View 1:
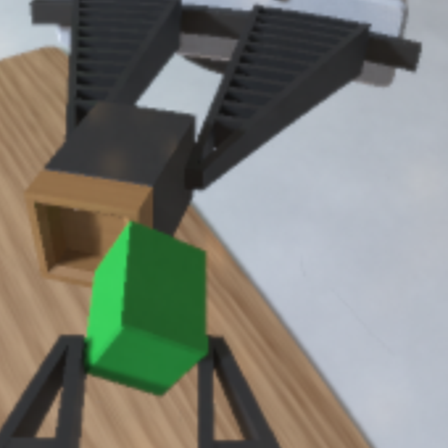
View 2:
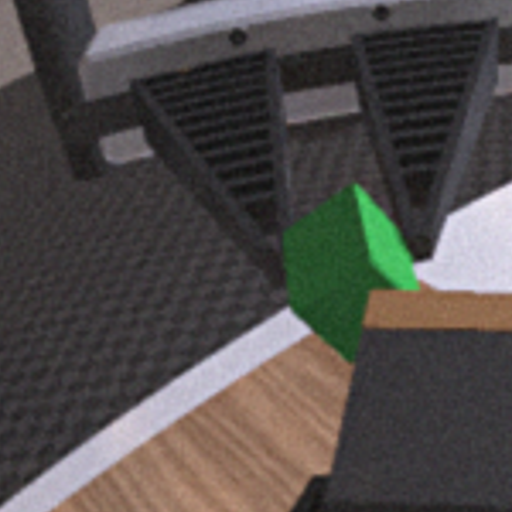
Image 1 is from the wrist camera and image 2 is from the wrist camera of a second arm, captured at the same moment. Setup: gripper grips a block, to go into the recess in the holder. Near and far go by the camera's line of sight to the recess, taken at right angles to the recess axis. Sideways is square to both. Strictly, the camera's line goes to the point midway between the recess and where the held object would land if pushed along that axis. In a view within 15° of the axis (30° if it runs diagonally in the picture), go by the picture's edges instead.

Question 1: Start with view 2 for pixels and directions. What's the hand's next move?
Tilt the block's rear end 16° right and 6° closer to the camera, pivoting on its tip. Roll it 30° counterclockwise, as seen from its rear end. Shift the block 14.1 mm right. Then guide it straight in.

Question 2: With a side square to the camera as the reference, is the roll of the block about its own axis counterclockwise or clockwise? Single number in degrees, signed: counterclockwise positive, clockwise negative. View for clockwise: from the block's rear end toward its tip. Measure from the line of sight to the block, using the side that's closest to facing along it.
-28

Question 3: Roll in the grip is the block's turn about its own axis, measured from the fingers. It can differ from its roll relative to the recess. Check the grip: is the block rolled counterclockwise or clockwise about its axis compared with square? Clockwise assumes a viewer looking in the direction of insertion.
clockwise
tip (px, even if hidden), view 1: [149, 259]
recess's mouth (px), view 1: [84, 247]
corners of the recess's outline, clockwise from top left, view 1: [41, 208], [121, 222], [126, 284], [53, 269]
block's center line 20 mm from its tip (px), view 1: [143, 354]
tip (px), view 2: [360, 314]
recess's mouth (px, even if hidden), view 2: [456, 348]
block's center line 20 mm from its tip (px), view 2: [345, 240]
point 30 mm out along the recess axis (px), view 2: [472, 224]
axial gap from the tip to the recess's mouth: 3.1 mm
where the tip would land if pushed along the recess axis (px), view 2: [356, 329]
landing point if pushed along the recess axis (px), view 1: [155, 247]
